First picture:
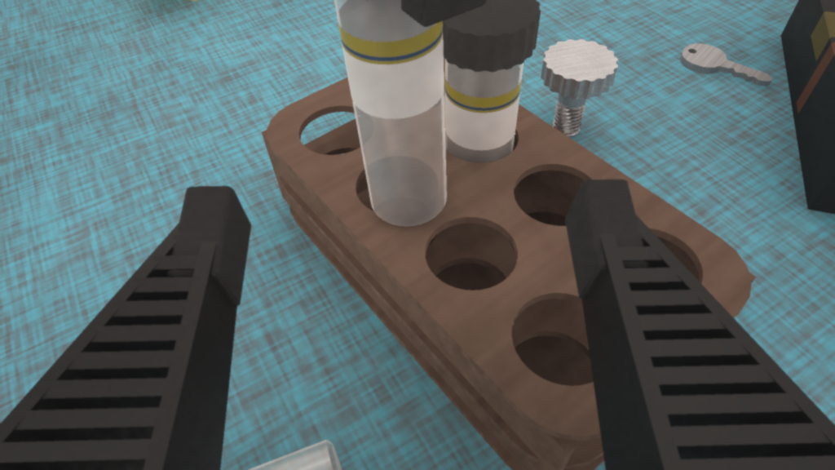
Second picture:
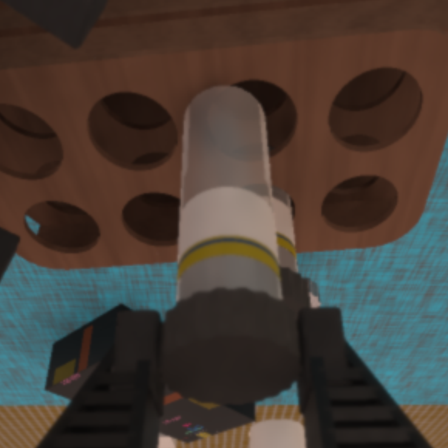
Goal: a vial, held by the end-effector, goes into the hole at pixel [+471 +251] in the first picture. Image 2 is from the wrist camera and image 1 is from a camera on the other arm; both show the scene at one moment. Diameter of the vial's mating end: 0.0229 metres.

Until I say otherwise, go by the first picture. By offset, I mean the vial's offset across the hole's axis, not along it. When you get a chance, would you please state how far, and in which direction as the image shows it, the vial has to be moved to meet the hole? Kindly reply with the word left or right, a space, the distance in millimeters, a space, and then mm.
right 17.8 mm

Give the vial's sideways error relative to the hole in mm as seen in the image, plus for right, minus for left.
-17.8 mm

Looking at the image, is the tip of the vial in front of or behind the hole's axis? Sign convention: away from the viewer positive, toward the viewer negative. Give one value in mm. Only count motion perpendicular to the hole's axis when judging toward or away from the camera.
+20.0

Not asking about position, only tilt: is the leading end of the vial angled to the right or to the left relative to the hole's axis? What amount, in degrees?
1.1 degrees right

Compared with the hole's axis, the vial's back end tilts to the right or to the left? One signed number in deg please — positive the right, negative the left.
-1.1

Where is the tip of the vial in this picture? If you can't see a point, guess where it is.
(408, 199)

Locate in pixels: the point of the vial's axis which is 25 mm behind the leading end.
(402, 136)

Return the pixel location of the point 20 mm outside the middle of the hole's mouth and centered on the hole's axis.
(473, 203)

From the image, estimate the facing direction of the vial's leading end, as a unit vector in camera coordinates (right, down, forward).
[0.06, 0.63, 0.78]

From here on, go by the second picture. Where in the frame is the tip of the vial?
(224, 122)

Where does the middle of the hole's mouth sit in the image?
(133, 134)

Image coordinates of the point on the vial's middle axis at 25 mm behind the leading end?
(226, 182)

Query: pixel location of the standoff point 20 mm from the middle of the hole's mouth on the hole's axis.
(127, 182)

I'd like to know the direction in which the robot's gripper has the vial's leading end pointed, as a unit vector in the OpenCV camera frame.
[-0.03, -0.86, 0.52]

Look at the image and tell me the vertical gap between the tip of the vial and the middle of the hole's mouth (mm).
0.4

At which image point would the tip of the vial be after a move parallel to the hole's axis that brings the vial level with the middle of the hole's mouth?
(224, 122)

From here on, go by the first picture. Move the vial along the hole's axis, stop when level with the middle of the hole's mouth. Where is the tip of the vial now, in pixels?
(408, 200)
